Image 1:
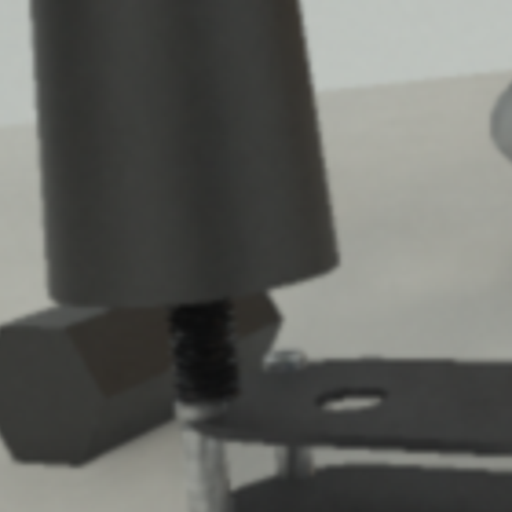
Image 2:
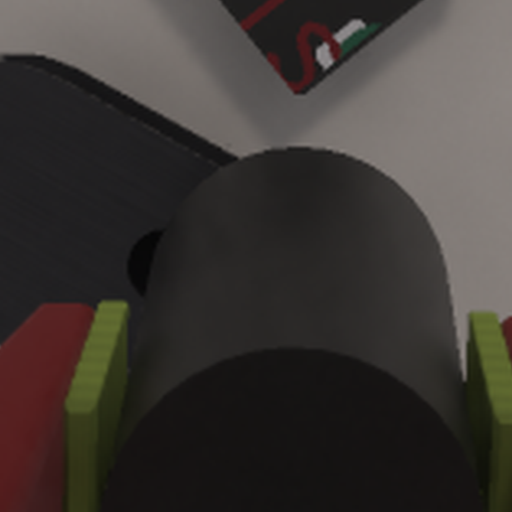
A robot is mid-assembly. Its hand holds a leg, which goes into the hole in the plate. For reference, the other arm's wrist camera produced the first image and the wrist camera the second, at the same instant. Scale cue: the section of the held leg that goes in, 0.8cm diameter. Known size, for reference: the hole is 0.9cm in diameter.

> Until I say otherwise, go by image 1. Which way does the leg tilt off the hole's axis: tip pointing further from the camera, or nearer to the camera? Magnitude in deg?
0.8° nearer
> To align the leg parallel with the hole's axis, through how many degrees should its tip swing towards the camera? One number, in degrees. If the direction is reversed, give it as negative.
-0.8
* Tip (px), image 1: (209, 397)
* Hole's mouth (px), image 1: (350, 397)
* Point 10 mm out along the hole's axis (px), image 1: (343, 313)
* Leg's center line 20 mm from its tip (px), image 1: (191, 226)
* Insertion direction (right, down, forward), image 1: [0.08, 0.99, 0.13]
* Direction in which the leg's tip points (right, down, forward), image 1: [0.08, 0.99, 0.12]
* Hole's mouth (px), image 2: (164, 266)
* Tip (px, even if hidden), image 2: (299, 269)
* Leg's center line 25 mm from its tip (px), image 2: (298, 322)
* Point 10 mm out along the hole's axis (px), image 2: (155, 284)
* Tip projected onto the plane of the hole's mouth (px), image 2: (299, 265)
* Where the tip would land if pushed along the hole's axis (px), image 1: (211, 412)
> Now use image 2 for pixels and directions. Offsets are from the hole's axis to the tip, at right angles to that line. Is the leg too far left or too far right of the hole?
right
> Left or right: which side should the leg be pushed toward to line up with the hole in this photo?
left
